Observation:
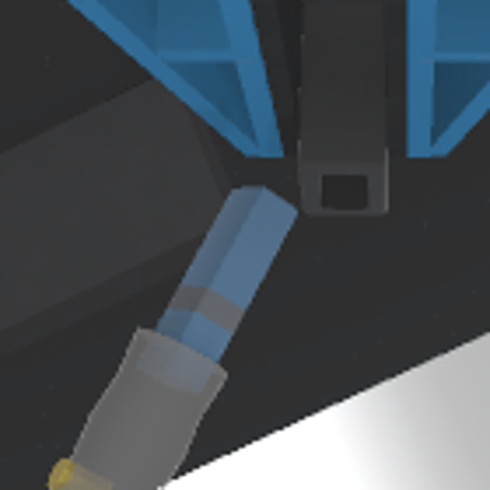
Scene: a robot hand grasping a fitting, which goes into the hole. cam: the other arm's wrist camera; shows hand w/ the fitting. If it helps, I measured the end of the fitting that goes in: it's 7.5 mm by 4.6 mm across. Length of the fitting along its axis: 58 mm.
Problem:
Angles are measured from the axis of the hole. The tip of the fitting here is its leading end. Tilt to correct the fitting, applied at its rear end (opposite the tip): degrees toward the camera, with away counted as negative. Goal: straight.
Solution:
10°

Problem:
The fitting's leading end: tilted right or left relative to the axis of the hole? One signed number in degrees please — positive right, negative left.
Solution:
25

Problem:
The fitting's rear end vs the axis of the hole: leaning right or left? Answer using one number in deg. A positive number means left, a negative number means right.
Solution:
25

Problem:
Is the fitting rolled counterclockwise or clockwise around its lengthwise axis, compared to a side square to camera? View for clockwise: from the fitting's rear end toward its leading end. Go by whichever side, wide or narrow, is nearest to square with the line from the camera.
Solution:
clockwise

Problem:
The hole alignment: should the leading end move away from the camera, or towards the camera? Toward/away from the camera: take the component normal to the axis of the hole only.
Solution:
away

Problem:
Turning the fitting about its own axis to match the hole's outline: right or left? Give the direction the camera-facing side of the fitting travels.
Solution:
left

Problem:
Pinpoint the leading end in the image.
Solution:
(265, 199)

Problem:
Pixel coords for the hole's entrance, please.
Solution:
(343, 192)

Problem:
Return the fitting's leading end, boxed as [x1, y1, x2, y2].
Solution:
[231, 186, 300, 212]

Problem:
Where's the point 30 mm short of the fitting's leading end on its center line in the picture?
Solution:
(117, 472)

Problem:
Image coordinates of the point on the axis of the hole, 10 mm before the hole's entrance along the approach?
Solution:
(341, 284)

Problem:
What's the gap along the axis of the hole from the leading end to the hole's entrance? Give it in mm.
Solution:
2 mm

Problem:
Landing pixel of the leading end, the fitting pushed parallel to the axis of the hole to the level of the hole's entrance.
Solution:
(266, 181)
